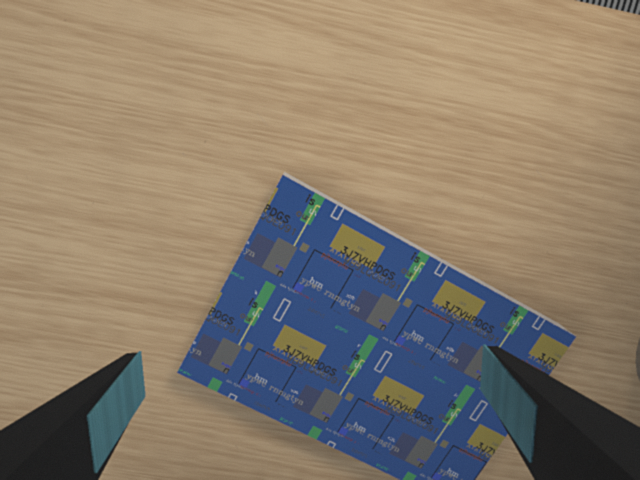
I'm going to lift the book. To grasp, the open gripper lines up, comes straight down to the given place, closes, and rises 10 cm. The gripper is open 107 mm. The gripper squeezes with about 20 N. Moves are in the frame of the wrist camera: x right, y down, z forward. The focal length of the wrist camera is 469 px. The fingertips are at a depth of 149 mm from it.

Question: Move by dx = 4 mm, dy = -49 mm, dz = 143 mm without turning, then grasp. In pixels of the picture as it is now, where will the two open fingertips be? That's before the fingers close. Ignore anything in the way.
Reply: (236, 228) and (408, 225)

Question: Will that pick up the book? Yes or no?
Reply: No

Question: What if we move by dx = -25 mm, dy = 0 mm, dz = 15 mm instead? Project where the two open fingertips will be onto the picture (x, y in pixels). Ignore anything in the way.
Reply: (88, 361) and (395, 355)

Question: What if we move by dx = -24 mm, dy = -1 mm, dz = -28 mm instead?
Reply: (8, 400) and (426, 391)

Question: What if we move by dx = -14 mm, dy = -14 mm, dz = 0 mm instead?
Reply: (98, 328) and (436, 322)

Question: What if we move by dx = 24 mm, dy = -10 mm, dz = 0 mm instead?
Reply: (219, 343) and (556, 336)

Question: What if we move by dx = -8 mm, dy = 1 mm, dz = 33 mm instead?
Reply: (154, 350) and (430, 345)

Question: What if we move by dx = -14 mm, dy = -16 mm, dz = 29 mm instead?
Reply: (135, 308) and (417, 303)

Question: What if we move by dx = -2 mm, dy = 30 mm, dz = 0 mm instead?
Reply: (138, 469) and (476, 461)
